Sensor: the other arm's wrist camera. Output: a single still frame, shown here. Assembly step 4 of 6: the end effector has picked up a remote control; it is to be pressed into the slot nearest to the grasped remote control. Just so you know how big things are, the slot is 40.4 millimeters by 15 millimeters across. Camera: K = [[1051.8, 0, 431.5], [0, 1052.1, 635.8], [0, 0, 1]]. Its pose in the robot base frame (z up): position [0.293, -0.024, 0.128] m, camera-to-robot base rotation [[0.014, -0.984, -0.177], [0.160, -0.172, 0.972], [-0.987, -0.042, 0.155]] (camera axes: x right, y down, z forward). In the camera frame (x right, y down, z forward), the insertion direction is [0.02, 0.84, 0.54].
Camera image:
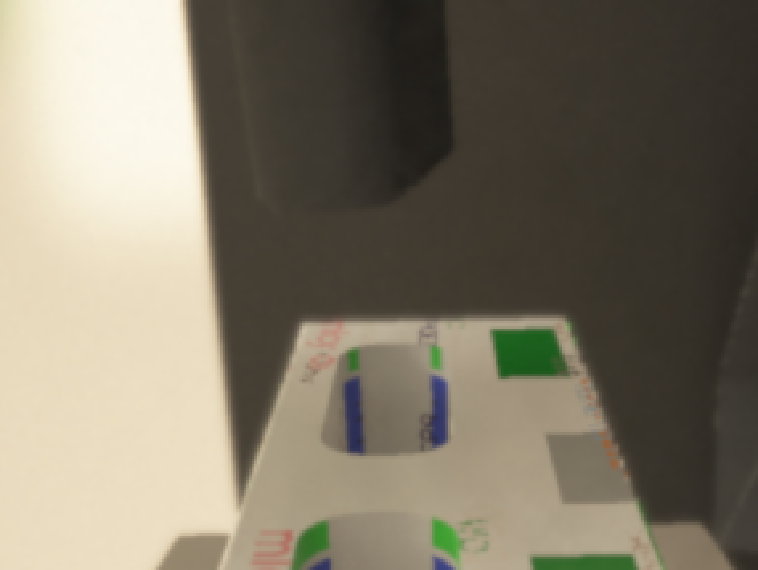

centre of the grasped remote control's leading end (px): (368, 182)
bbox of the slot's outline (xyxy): [321, 343, 453, 455]
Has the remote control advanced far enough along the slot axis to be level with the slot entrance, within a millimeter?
no
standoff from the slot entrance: 25.5 mm
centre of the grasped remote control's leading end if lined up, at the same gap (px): (381, 170)
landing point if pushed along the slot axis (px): (379, 413)
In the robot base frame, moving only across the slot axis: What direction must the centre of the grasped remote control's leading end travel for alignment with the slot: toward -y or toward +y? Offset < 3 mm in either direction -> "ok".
+y
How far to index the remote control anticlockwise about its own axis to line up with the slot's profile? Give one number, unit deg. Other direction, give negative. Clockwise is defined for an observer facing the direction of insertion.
10
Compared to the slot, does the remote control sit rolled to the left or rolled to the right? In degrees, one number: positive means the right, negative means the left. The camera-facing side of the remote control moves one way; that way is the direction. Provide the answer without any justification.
-10
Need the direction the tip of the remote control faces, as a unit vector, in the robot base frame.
[-0.93, 0.36, -0.04]
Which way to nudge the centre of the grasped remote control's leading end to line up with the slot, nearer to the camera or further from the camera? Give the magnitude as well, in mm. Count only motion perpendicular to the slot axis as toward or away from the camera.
7.5 mm further
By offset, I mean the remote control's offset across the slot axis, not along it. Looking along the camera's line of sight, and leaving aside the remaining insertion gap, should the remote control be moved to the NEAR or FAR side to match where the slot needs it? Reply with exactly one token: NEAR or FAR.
FAR
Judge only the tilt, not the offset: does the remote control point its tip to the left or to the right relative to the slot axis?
right
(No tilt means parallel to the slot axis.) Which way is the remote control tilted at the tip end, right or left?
Right
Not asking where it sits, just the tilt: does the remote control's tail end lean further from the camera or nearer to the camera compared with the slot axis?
further
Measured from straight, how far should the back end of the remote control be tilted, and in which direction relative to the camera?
2°, toward the camera
